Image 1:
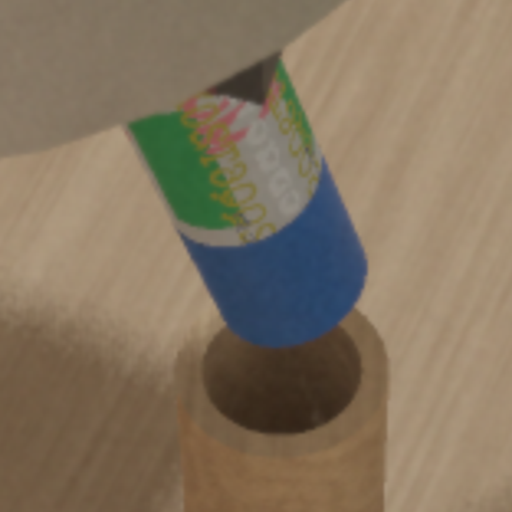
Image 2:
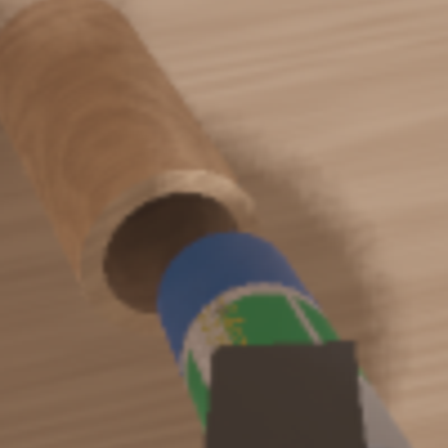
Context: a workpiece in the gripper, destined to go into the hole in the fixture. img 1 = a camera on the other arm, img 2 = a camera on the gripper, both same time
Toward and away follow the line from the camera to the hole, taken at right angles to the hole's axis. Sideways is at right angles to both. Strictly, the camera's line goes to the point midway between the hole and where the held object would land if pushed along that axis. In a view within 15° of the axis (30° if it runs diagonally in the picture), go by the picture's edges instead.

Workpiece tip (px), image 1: (292, 284)
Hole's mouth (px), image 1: (281, 369)
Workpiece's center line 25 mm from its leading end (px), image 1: (208, 107)
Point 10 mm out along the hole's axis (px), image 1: (280, 302)
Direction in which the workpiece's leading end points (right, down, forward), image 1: [0.30, 0.41, 0.86]
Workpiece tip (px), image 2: (227, 297)
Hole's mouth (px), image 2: (172, 254)
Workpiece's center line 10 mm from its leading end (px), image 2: (246, 334)
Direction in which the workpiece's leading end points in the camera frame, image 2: [-0.18, -0.28, 0.94]
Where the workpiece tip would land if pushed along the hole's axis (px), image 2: (197, 249)
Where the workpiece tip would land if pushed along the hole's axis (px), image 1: (293, 348)
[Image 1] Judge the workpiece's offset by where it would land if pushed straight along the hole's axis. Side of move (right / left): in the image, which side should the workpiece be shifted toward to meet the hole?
Left
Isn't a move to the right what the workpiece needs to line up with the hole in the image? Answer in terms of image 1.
No
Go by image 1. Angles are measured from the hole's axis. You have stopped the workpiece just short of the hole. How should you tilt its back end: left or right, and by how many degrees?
Right, 16°
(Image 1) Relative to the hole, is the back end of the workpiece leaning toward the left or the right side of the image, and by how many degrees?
Toward the left side, 16 degrees
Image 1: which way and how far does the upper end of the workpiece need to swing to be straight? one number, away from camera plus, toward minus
+2°
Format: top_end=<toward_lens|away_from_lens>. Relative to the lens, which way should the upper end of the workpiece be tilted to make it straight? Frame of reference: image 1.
top_end=away_from_lens
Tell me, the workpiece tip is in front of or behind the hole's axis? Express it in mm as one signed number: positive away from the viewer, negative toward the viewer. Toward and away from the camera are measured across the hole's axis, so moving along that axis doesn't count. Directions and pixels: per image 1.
2.5
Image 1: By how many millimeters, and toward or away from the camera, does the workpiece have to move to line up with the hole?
2.5 mm toward the camera.
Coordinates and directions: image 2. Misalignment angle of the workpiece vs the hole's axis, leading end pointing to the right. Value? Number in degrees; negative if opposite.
1
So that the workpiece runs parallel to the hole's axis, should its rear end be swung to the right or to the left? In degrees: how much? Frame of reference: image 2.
Right, 1 degree
